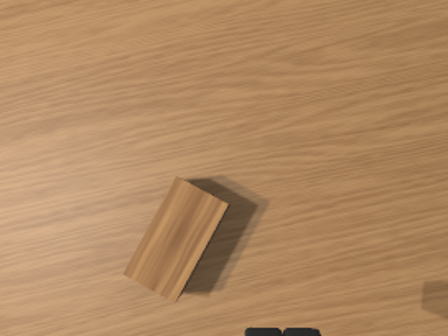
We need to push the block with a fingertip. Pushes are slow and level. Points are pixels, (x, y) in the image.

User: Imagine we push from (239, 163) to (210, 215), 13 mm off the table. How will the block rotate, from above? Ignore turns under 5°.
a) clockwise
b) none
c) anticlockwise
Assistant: a
